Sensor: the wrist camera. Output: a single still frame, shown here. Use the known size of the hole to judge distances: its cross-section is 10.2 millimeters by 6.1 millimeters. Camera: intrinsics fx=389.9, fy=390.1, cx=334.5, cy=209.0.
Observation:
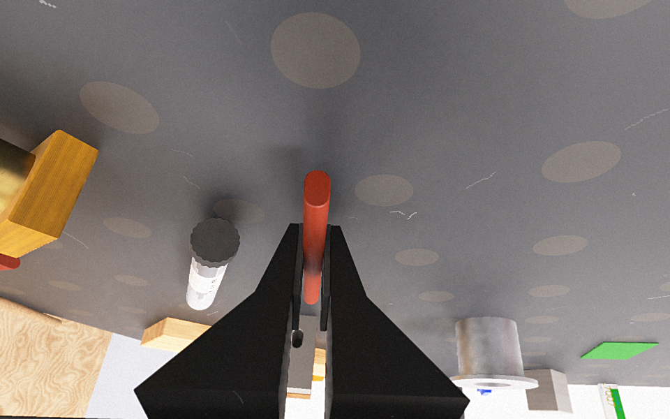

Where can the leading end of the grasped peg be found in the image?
(311,291)
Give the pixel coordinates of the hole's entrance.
(297,338)
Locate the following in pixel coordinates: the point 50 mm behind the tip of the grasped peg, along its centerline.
(314,235)
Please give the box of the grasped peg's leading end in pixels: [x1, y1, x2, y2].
[303, 279, 319, 304]
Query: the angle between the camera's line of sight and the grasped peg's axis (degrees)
18°
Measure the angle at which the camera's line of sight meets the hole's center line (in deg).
11°
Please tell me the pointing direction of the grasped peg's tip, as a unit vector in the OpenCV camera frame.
[-0.07, 0.49, 0.87]
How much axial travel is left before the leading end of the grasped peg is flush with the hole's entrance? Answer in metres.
Hard to tell when looking along the axis: about 0.0740 to 0.0980 m. A side view would help.
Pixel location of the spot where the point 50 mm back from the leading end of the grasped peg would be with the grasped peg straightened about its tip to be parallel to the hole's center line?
(314,235)
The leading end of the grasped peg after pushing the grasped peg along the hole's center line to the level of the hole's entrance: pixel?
(308,336)
